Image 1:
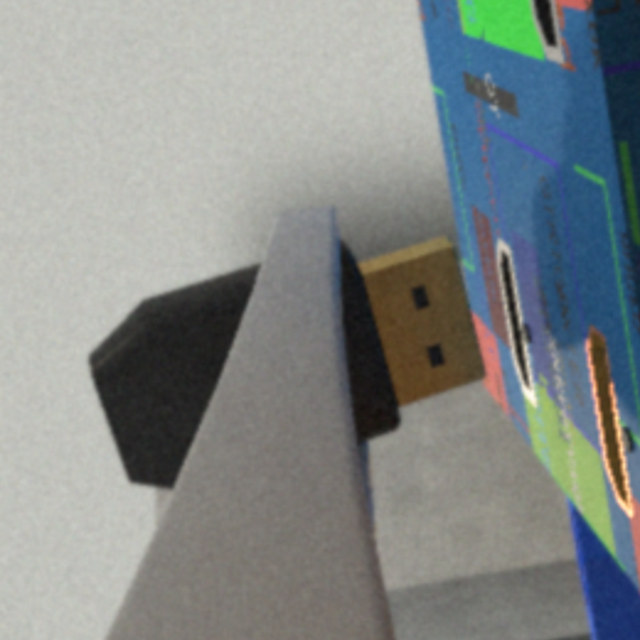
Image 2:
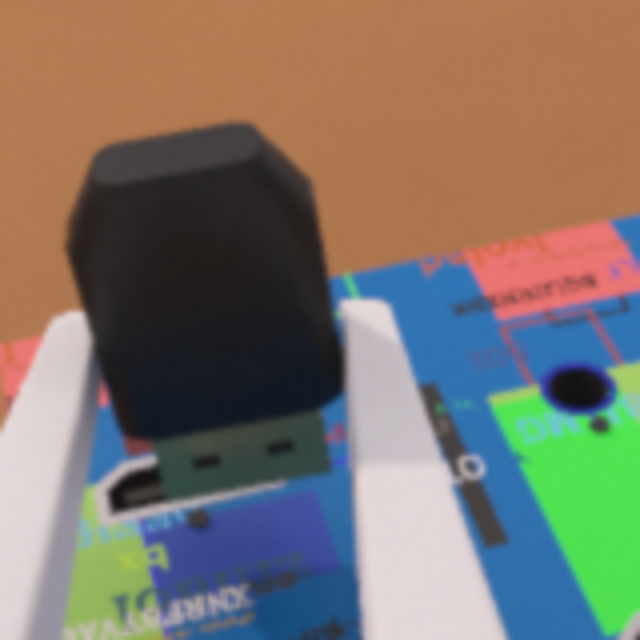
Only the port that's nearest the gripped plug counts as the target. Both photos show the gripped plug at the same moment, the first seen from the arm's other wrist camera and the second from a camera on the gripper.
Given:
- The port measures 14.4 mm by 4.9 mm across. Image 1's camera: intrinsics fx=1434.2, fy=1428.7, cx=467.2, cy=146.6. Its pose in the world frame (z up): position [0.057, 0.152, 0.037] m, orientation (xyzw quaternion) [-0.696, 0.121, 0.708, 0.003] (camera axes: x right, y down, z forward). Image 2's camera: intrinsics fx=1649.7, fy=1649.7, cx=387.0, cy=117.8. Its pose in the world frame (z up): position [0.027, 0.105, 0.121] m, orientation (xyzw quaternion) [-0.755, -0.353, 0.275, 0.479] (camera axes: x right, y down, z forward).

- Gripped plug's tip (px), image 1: (465, 303)
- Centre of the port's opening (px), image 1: (514, 318)
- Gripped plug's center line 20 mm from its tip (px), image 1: (259, 370)
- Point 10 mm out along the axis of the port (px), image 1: (417, 341)
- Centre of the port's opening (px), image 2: (187, 477)
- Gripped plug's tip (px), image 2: (249, 470)
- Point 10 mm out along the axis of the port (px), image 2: (176, 395)
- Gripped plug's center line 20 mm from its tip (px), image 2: (208, 294)
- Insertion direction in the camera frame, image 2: [0.02, 0.83, 0.56]
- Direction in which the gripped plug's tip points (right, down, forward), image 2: [0.11, 0.81, 0.58]
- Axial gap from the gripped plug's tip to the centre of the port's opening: 5.7 mm
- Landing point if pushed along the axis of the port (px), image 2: (254, 517)
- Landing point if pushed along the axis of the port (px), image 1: (523, 289)
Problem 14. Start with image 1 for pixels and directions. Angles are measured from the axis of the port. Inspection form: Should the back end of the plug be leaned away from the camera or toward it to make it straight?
The back end should be leaned 2° toward the camera.
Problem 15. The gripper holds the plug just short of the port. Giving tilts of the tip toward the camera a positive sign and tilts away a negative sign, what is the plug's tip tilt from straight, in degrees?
+2°
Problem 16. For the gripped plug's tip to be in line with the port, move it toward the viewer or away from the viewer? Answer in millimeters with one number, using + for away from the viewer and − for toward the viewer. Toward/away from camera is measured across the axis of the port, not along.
7.5
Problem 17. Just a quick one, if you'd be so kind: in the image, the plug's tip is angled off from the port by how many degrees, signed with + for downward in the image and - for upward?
-5°
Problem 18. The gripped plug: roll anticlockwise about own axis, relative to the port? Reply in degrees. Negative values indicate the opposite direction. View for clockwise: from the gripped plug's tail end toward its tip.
-8
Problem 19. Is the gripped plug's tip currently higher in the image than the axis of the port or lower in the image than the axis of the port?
Higher
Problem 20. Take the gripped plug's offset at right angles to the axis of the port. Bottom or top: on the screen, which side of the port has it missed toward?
top
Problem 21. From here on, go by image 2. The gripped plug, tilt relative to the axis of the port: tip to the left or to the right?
Right
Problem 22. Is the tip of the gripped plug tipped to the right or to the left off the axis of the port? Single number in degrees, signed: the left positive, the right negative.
-5
